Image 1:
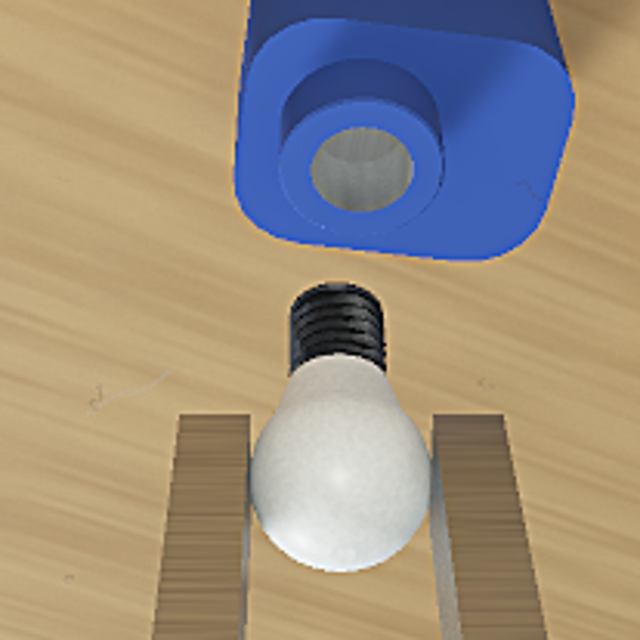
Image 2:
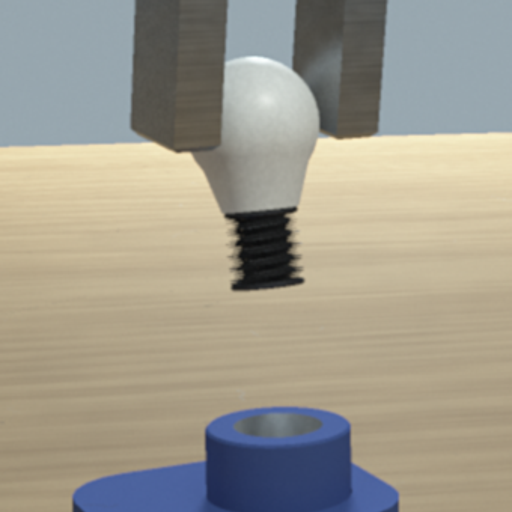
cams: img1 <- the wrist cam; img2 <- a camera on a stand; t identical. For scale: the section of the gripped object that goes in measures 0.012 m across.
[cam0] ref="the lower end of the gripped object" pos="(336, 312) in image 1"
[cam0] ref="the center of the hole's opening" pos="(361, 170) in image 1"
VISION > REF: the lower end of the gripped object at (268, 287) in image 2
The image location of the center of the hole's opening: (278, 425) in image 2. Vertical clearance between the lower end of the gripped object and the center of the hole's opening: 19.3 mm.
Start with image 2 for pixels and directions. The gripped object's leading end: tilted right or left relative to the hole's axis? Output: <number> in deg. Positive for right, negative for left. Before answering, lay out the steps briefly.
Leading end at (268, 287)
30 mm back along its center line: (248, 93)
If it were straight, that would be at (264, 93)
The difference has a component of 15.8 px left
At about 6.55 px/mm, that's 15.8 / 6.55 = 2.4 mm
Its back end leans asin(2.4 / 30) = 5° that way, so its leading end points right
Answer: +5
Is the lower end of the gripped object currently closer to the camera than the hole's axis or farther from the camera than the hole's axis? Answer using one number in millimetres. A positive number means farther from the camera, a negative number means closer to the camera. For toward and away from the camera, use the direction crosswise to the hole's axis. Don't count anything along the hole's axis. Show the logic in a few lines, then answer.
Image 2: leading end at (268, 287), hole at (278, 425)
Image 1: leading end at (336, 312), hole at (361, 170)
Let g be the gap along the axis, d the offset away from image 2's camera, and s the offset to the right in image 2
s ≈ -1.1 mm
In image 2 it looks 21.0 mm out along the axis: 0.96 g + 0.27 d = 21.0
In image 1 it looks -4.2 mm across the axis (right is positive): -0.57 d - 0.82 s = -4.2
Solving: g = 19.4 mm, d = 9.0 mm
Answer: +9.0
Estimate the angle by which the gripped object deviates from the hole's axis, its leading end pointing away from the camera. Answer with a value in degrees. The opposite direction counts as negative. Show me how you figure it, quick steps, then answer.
If it were straight, the gripped object would be seen about 79° from end-on
It's seen about 87° from end-on
Its back end leans 87 - 79 = 8° farther from the camera, so its leading end points closer to the camera
Answer: -8
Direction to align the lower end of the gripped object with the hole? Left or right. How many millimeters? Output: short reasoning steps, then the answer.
Leading end at (268, 287), hole at (278, 425)
Gap along the axis ≈ 19.3 mm
Pushed straight in, it lands at (270, 409)
Its miss has a component of 7.5 px left
Scale that way ≈ 6.57 px/mm
Offset = 7.5 / 6.57 = 1.1 mm
Answer: Right, 1.1 mm
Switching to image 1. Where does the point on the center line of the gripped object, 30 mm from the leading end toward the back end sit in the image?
(341, 513)
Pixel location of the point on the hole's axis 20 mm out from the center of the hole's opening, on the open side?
(367, 262)
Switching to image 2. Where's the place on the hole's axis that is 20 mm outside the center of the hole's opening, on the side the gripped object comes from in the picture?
(275, 293)
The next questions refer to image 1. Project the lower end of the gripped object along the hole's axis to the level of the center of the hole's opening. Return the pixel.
(333, 221)
